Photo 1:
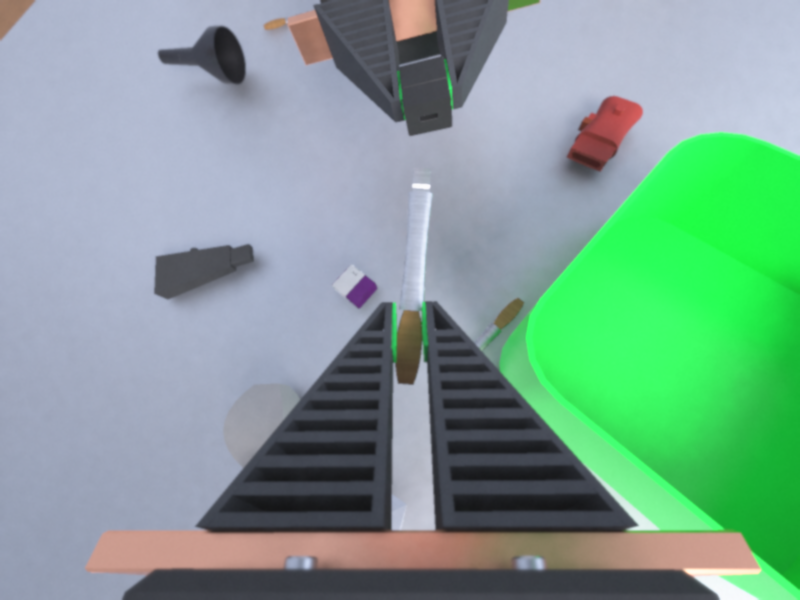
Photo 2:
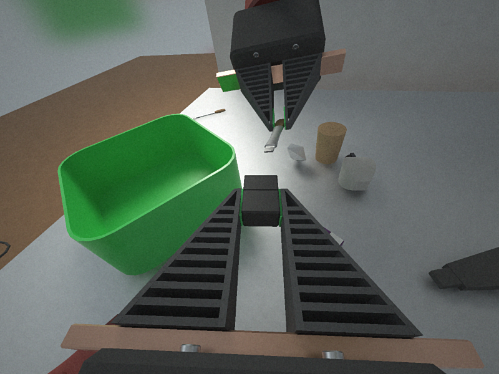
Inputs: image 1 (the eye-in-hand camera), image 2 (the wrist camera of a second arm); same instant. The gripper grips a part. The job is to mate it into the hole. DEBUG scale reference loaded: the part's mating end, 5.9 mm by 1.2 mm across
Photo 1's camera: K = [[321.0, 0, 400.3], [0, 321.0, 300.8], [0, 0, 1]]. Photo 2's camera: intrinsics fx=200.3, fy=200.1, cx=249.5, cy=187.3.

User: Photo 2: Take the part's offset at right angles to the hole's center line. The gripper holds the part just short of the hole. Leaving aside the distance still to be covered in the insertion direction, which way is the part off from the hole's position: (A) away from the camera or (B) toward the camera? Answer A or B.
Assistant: B
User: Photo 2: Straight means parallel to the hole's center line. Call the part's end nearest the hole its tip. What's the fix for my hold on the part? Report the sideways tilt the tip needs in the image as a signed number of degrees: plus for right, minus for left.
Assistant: 11°
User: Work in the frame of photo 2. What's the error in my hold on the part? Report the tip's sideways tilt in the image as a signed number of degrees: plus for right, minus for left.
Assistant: -11°
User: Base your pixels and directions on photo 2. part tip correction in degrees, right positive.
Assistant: 11
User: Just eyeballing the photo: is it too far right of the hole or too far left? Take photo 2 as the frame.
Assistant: It's too far right.
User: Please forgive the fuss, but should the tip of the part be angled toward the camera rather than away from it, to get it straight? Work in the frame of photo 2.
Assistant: No
